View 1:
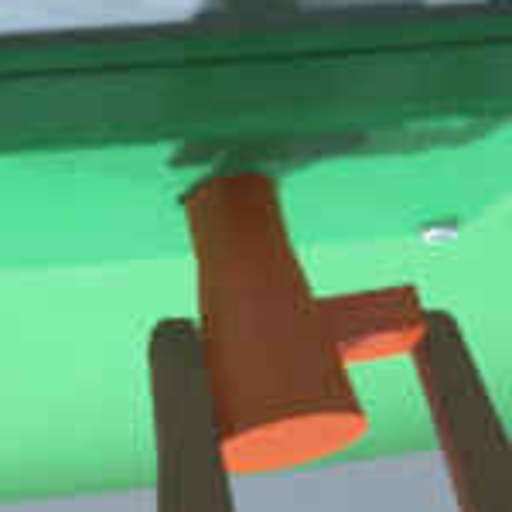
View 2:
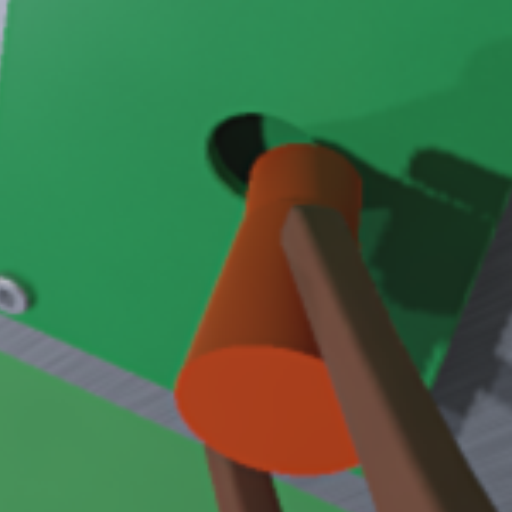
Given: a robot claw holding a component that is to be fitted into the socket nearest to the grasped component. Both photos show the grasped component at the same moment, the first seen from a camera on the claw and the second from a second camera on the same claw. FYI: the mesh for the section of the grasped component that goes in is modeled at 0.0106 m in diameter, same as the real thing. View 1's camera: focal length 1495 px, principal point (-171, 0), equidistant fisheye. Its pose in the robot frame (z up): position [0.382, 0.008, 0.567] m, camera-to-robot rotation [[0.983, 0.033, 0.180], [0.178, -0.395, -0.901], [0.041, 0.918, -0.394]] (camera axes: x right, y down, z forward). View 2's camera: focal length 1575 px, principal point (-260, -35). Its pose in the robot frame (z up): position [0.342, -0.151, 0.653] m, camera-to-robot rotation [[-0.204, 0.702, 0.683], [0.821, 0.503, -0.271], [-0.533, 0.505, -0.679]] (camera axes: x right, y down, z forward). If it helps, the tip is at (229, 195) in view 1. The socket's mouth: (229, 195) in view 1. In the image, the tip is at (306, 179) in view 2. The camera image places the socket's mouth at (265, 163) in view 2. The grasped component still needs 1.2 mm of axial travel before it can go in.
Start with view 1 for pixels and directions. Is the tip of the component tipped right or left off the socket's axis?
left

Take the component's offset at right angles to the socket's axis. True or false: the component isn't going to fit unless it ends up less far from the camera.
False

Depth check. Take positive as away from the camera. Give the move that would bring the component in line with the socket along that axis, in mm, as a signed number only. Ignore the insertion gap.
+4.4

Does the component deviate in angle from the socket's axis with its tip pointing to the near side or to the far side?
far side
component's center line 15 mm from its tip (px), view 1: (258, 320)
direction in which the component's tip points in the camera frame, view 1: [-0.08, -0.81, 0.58]
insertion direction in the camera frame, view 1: [-0.04, -0.92, 0.39]
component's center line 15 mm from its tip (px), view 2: (291, 292)
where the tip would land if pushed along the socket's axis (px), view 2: (309, 173)
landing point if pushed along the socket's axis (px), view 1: (228, 185)

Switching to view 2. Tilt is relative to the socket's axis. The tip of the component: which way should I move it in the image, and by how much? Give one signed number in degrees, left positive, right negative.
-12°

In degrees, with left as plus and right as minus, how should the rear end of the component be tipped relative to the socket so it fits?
+12°
